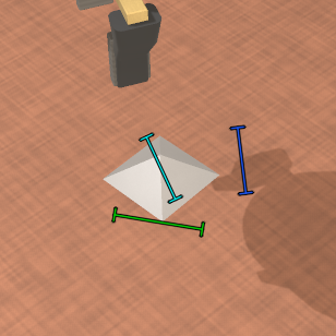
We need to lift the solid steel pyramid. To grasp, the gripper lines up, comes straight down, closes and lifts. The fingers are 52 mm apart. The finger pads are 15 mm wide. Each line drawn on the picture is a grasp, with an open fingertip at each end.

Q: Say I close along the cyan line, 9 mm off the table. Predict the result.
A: It slips out of the fingers as they lift.
